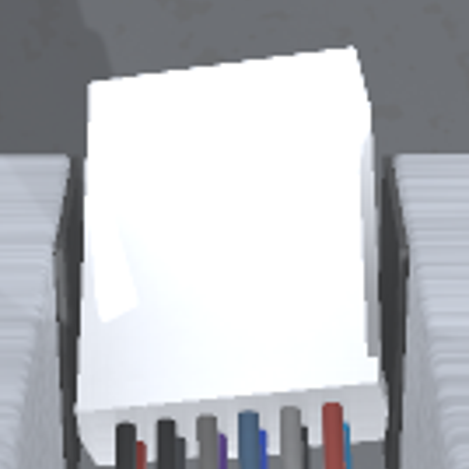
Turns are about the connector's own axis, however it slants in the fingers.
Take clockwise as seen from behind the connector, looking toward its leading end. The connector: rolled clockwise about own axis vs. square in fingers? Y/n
No
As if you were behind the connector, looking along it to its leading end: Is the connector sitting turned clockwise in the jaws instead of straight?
No
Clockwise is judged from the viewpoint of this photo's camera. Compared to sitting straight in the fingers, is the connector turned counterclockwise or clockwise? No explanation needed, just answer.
Counterclockwise
